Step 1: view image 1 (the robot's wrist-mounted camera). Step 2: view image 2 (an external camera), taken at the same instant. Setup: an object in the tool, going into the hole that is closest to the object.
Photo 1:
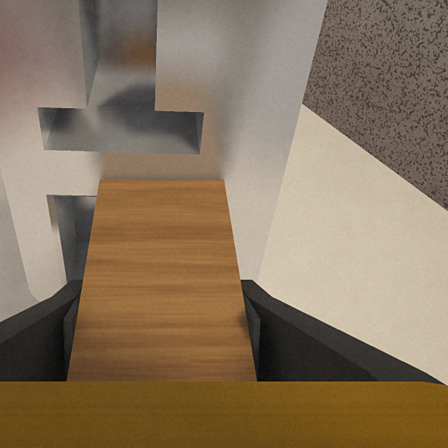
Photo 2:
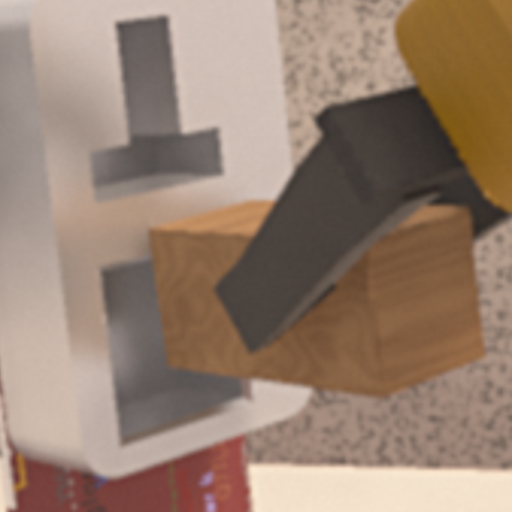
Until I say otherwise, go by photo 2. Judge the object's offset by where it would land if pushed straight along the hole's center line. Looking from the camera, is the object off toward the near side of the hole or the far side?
Far side
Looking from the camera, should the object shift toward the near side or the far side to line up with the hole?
Near side
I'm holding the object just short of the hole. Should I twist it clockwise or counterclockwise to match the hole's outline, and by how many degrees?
Clockwise, 1.9 degrees.
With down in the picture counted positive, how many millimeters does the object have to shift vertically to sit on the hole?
17.4 mm
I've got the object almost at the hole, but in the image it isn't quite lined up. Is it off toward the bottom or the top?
top
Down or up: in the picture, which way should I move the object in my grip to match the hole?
down
